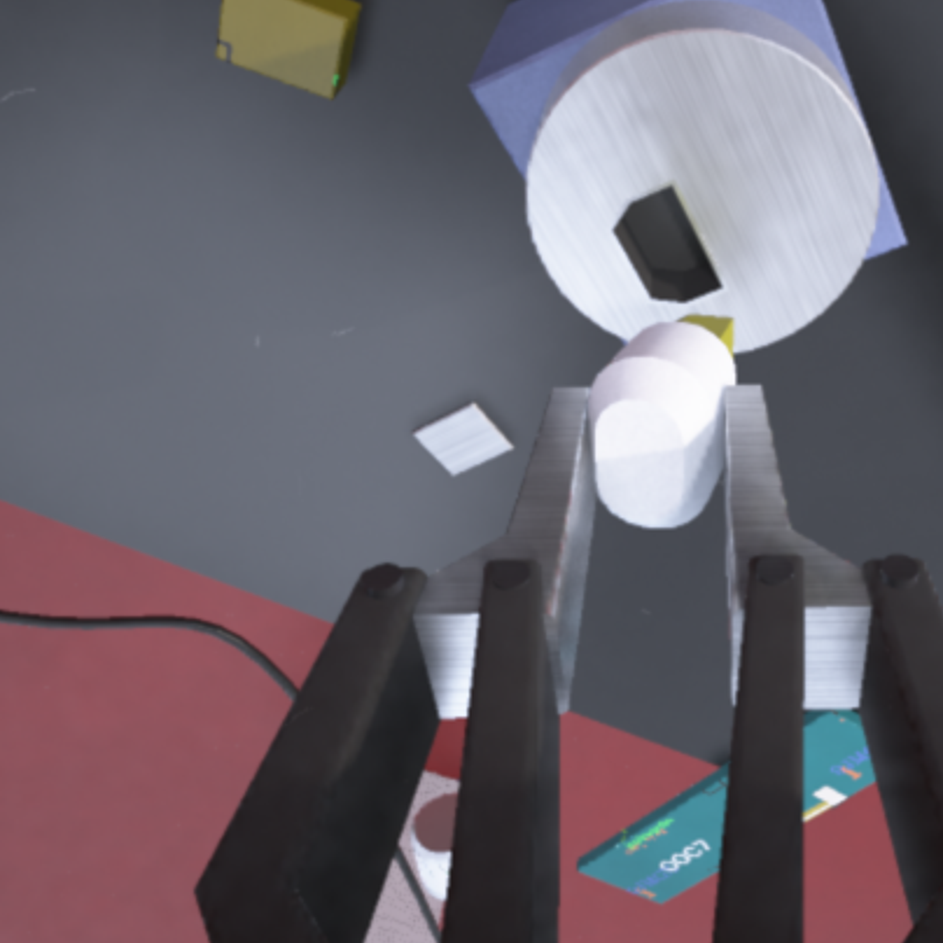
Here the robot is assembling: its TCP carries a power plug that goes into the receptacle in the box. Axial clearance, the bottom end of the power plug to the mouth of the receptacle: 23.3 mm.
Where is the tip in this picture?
[696, 375]
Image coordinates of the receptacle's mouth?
[665, 252]
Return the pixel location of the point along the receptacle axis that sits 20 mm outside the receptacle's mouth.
[664, 305]
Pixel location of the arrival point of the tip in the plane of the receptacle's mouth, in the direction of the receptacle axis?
[694, 309]
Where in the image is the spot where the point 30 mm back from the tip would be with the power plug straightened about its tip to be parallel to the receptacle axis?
[699, 482]
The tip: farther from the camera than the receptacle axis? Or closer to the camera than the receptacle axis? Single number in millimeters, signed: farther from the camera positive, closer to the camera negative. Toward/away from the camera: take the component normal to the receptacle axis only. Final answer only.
+13.2
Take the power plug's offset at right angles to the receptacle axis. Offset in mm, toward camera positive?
-13.2 mm
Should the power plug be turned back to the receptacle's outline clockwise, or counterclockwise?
counterclockwise
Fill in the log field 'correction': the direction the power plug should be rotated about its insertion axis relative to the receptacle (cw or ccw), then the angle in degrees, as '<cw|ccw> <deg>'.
ccw 24
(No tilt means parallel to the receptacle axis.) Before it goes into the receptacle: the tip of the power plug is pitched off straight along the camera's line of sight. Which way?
Away from the lens
